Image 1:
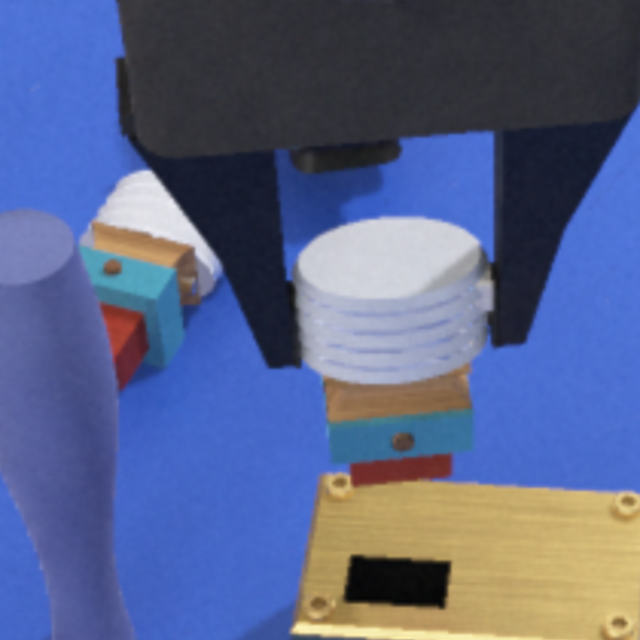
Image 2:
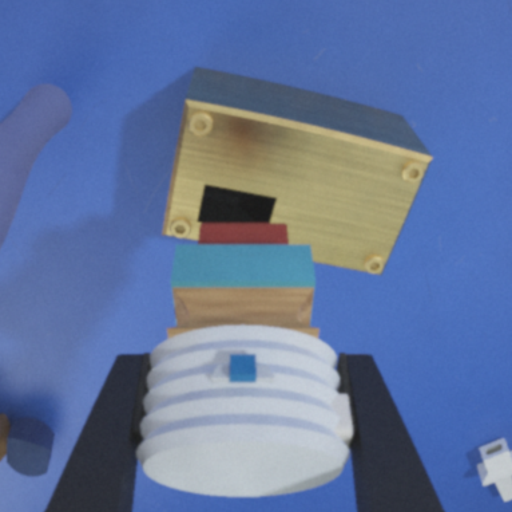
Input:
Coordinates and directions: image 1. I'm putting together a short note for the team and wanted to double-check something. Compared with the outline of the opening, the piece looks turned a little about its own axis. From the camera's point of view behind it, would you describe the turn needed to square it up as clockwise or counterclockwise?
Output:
Clockwise
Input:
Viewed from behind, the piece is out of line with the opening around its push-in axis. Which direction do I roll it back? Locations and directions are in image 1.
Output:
Clockwise
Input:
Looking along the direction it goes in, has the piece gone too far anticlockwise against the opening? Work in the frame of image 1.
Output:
Yes
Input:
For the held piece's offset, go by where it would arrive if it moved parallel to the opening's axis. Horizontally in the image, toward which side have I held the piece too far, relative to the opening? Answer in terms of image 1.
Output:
The right.
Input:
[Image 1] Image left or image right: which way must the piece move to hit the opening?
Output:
Image left
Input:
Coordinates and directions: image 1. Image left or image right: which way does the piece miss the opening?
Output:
Image right
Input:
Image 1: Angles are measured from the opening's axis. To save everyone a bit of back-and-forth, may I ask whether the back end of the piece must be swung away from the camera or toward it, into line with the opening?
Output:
Away
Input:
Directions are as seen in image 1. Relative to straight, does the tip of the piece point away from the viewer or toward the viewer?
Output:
away
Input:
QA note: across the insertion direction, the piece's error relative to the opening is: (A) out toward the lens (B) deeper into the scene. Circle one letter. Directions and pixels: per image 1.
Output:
B
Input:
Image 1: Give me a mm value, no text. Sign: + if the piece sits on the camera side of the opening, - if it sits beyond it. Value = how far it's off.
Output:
-8.0
